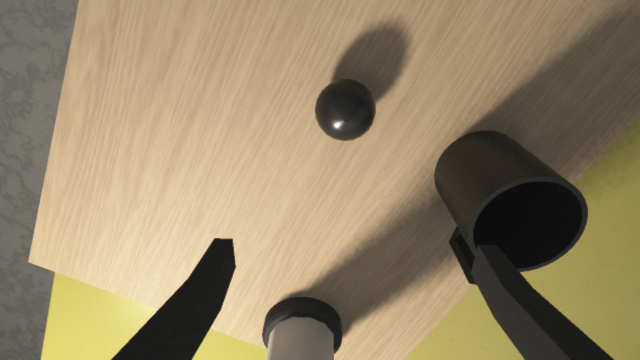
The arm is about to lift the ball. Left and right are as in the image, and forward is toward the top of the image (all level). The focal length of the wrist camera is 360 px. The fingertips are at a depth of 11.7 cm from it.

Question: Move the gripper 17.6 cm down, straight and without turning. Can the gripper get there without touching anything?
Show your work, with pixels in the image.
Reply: Path of the gripper's tip: (353, 256) to (339, 108)
Height above the table: 20.3 cm to 2.6 cm
Nothing is in the way.
Answer: Yes

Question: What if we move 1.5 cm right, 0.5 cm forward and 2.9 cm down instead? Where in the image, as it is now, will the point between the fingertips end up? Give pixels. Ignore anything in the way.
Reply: (388, 199)

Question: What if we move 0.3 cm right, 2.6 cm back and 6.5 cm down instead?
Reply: (349, 216)

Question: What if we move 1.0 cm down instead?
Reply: (352, 238)
